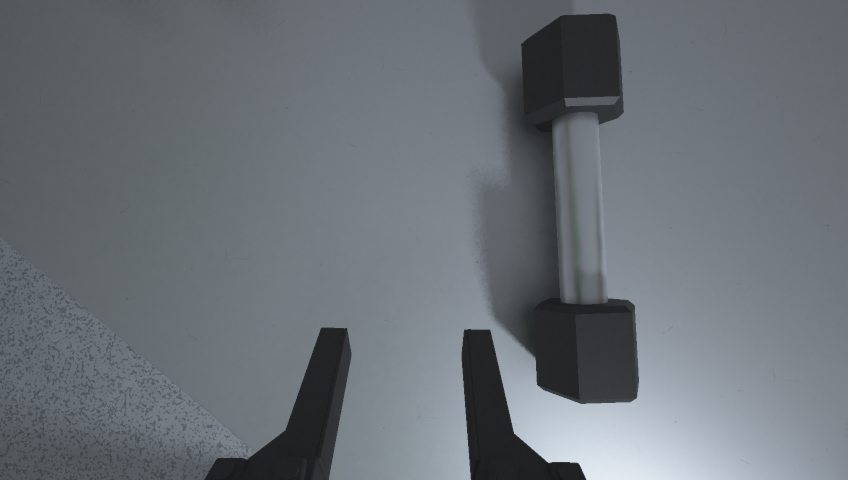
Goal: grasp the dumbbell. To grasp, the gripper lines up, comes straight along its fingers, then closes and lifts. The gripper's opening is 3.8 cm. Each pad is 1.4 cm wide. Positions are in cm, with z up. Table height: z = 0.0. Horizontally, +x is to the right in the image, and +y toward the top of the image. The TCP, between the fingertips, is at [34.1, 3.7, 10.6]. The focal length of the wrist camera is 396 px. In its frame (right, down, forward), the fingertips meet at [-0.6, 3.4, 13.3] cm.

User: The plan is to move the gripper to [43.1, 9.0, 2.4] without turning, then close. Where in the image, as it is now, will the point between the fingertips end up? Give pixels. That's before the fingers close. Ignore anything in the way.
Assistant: [577, 212]

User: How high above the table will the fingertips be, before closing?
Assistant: 2.4 cm

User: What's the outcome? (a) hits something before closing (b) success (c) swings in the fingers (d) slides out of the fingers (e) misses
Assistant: b

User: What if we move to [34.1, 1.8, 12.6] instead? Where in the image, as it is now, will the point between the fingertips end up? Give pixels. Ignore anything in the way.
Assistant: [402, 424]

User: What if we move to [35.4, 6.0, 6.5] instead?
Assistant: [439, 268]

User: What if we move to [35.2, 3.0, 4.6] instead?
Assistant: [433, 330]
